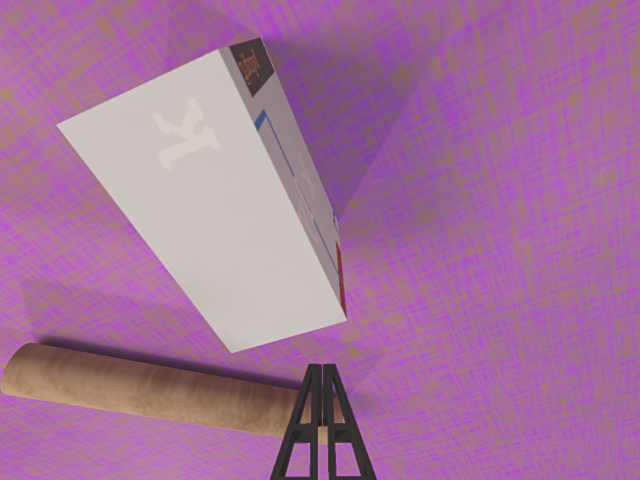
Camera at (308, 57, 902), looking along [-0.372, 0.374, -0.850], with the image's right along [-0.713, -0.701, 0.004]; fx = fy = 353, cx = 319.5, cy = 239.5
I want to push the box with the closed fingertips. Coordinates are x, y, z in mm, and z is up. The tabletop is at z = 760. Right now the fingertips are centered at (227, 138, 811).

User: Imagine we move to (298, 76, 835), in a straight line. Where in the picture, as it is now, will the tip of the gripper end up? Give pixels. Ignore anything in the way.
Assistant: (287, 150)

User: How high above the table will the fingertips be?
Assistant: 75 mm

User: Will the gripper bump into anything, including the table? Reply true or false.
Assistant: true
